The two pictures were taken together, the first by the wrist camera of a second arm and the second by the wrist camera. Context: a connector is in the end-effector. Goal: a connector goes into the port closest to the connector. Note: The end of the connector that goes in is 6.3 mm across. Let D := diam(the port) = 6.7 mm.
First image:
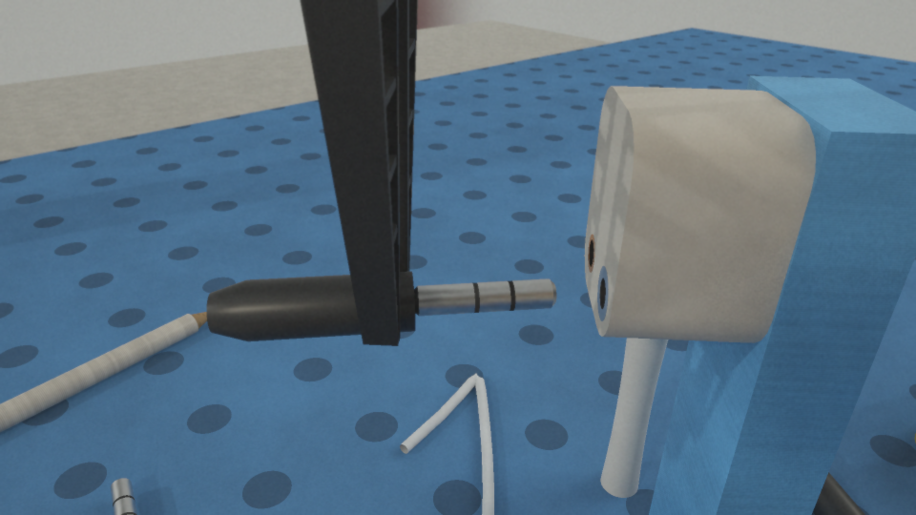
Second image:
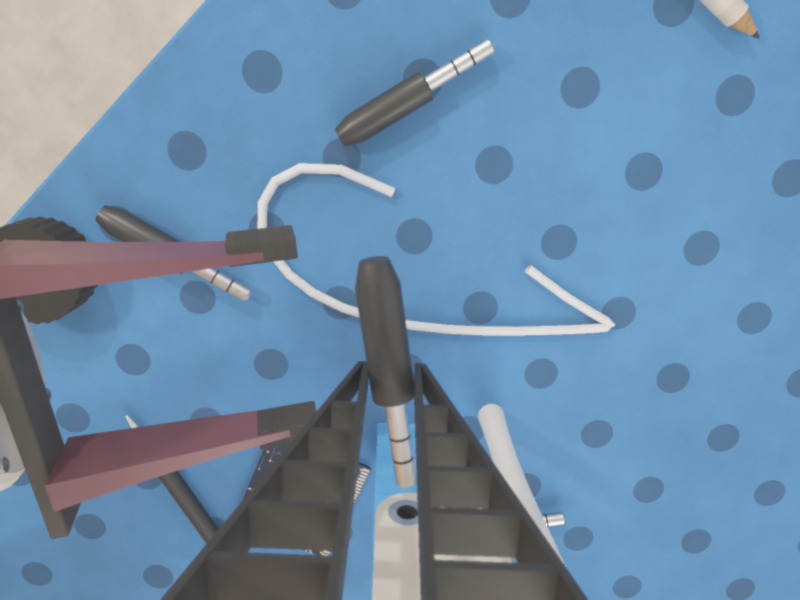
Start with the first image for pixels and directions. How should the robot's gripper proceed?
Swing the connector's back end 5 degrees toward the top of the picture and 8 degrees to the far side, pivoting on its tip. Shift the connector 0.6 mm to the far side. Then guide it straight in.
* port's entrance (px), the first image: (602, 293)
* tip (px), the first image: (553, 293)
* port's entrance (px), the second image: (407, 512)
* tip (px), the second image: (406, 483)
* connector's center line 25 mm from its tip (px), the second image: (396, 411)
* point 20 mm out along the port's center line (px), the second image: (410, 456)
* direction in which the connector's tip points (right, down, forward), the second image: [0.12, 0.94, 0.32]
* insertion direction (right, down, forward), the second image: [-0.05, 0.94, 0.32]
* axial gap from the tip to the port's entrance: 10.5 mm
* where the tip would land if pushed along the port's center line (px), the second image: (404, 512)
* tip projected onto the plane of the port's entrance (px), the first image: (603, 295)
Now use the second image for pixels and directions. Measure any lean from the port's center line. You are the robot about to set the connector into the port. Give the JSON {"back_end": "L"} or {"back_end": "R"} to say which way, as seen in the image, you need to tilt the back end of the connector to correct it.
{"back_end": "R"}
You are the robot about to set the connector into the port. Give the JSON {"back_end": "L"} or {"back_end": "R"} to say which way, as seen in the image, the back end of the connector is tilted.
{"back_end": "L"}
